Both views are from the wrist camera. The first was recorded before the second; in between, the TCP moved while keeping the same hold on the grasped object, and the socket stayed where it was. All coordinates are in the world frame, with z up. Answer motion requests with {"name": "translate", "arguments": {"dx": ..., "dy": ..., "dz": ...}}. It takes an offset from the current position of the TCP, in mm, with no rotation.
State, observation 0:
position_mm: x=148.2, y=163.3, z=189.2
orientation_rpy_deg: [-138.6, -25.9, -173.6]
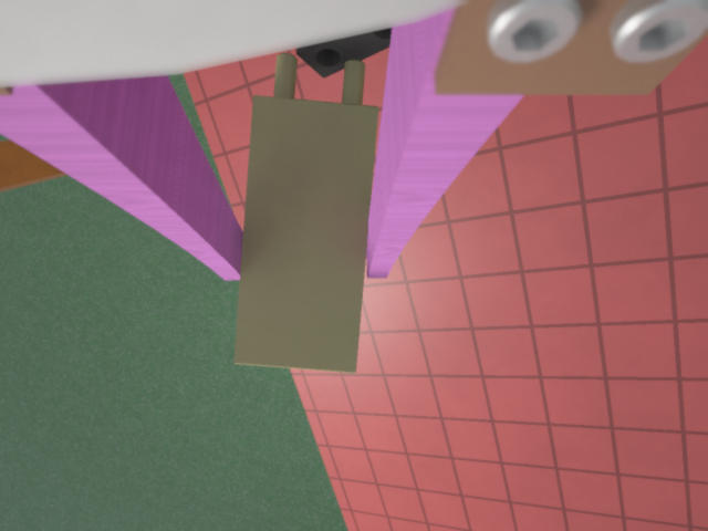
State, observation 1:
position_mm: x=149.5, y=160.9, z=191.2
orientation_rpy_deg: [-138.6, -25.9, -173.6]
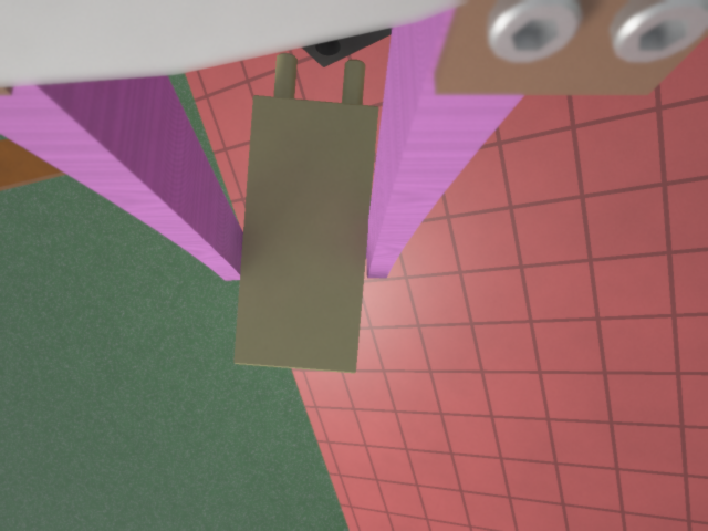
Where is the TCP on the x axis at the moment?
149.5 mm
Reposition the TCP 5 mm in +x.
{"name": "translate", "arguments": {"dx": 5.0, "dy": 0.0, "dz": 0.0}}
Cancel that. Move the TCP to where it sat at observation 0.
{"name": "translate", "arguments": {"dx": -1.3, "dy": 2.4, "dz": -2.0}}
